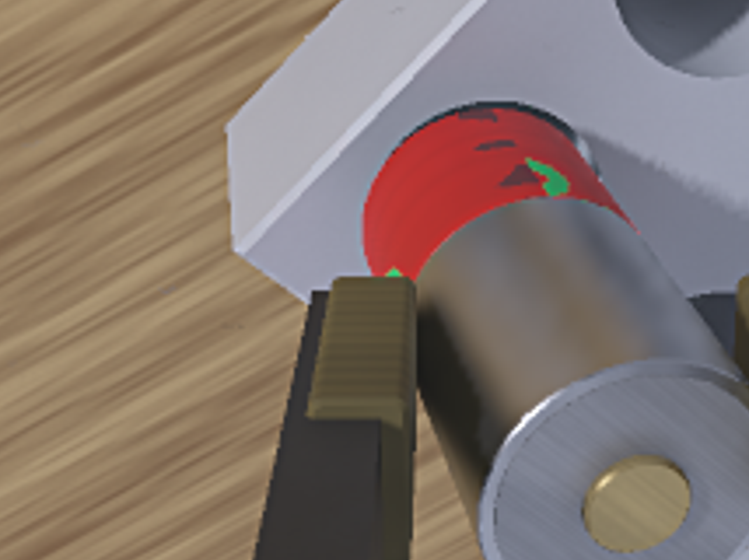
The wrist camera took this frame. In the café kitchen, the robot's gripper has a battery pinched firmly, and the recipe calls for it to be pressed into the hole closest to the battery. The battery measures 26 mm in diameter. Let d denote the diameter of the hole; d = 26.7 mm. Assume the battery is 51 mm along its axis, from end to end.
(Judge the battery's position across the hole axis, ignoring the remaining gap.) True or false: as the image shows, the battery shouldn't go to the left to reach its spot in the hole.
True

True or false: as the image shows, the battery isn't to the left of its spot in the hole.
False

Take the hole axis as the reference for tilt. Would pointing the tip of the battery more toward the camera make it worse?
Yes

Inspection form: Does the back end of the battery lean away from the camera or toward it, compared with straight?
The back end leans 2° away from the camera.

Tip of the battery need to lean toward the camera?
No

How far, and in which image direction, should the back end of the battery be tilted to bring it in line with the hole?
5° to the left

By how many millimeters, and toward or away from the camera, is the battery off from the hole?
2.6 mm toward the camera.

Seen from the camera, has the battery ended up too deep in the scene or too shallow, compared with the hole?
Too shallow

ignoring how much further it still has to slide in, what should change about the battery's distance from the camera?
make it farther
